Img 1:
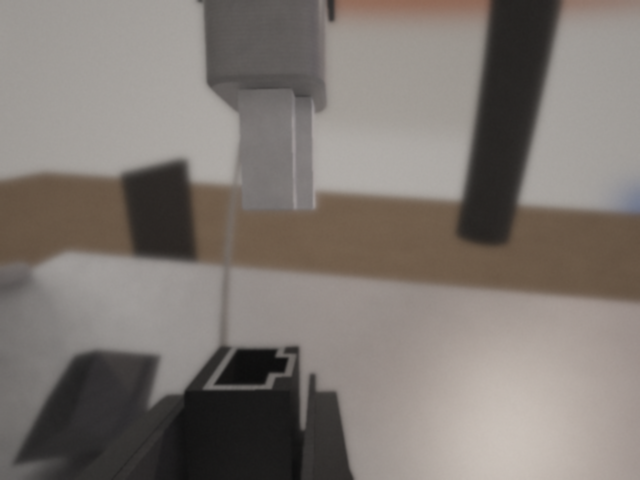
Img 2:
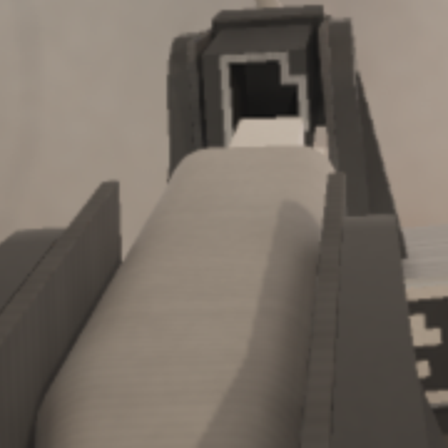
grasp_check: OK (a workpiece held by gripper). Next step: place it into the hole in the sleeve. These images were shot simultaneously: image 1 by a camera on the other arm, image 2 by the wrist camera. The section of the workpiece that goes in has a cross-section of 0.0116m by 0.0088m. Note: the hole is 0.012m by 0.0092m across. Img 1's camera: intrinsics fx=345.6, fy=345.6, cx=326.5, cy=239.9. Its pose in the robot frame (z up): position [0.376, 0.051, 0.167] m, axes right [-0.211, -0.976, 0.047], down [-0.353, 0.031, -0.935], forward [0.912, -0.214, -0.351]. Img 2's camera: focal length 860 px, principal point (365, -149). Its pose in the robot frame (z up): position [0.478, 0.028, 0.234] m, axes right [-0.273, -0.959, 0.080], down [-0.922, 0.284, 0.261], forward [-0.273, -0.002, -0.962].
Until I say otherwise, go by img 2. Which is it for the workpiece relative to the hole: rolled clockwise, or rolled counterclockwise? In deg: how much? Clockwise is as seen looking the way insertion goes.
clockwise, 1.3 degrees
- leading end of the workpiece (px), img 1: (276, 210)
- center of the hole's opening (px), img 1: (249, 365)
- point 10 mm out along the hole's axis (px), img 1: (247, 300)
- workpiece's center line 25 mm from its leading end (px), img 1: (271, 25)
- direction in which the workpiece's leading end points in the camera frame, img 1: [0.01, 1.00, 0.10]
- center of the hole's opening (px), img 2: (256, 105)
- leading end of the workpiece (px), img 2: (274, 172)
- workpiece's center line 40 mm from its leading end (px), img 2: (206, 423)
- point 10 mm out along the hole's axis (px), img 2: (246, 130)
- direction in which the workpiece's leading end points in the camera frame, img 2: [0.00, -0.01, 1.00]
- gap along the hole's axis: 23.2 mm
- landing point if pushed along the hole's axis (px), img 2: (291, 106)
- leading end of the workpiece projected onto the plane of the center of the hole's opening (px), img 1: (280, 366)
